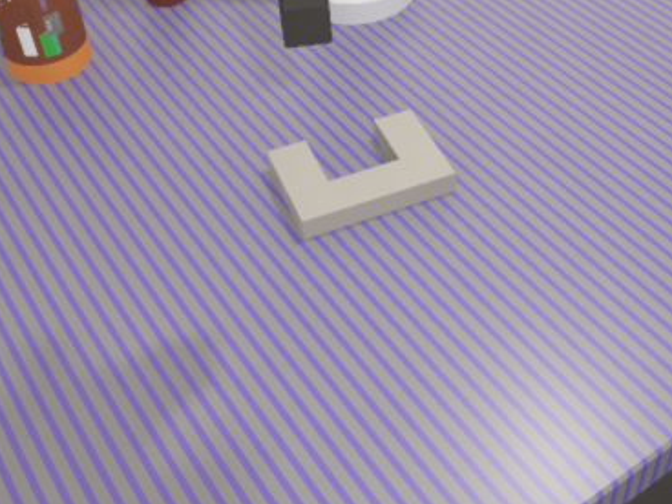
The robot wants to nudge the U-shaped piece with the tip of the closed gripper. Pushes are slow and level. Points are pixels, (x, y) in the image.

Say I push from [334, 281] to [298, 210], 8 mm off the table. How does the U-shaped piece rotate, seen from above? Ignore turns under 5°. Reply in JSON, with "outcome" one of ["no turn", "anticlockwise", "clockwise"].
{"outcome": "clockwise"}
